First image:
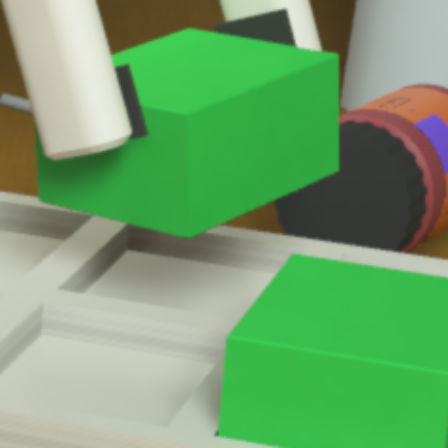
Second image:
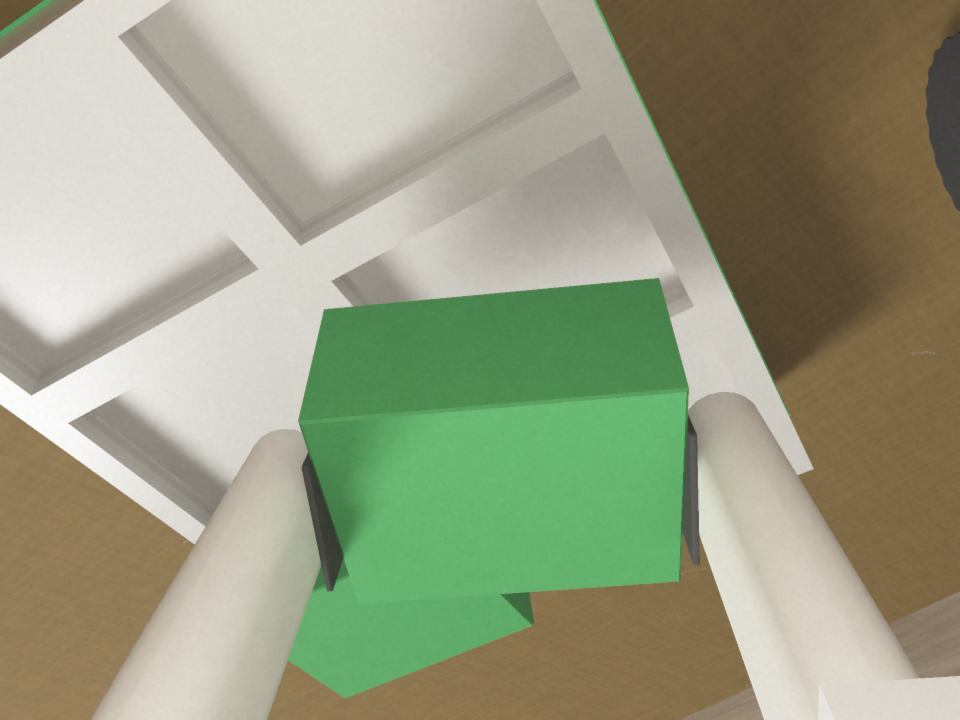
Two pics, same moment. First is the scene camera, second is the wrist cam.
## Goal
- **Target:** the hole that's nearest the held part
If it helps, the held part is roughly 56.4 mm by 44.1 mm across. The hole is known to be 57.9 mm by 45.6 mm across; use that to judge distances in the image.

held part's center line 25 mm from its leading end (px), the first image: (188, 83)
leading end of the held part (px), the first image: (190, 187)
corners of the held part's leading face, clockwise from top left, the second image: (324, 307), (658, 276), (656, 463), (373, 485)
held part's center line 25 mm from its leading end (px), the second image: (505, 492)

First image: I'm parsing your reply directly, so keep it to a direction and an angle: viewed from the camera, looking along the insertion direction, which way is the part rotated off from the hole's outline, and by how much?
clockwise 23°
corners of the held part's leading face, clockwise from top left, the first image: (38, 202), (191, 140), (338, 172), (189, 239)
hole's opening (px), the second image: (519, 294)

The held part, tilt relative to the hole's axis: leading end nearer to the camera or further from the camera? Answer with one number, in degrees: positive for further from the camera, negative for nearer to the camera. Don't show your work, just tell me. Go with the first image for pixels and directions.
2

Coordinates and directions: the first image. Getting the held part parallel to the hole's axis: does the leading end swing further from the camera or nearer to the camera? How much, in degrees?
nearer, 2 degrees
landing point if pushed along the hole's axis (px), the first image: (183, 277)
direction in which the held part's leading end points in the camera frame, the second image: [0.00, -0.64, 0.77]
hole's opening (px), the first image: (186, 267)
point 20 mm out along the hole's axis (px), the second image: (532, 360)
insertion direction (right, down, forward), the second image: [-0.10, -0.67, 0.74]
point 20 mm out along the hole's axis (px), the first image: (192, 187)
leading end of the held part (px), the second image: (502, 391)

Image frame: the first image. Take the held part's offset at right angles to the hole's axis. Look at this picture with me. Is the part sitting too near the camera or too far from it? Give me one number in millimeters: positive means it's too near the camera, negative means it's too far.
+7.6 mm
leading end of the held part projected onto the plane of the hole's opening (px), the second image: (490, 315)

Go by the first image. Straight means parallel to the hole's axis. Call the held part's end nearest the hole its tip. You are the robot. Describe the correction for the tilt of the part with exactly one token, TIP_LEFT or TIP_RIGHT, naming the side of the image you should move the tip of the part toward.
TIP_LEFT

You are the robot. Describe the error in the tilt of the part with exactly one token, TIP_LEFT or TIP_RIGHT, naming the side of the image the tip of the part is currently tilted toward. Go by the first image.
TIP_RIGHT

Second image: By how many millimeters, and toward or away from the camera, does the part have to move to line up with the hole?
3.9 mm toward the camera.
